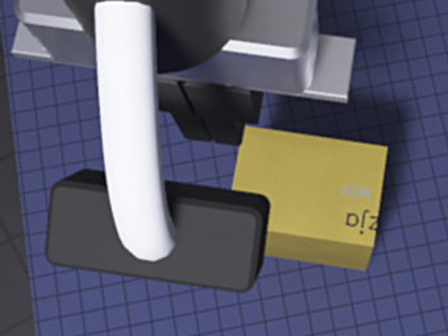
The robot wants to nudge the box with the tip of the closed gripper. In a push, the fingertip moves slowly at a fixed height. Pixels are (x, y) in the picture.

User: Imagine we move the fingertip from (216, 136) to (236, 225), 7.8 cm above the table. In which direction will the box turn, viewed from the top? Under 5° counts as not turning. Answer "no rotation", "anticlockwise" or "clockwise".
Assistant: anticlockwise
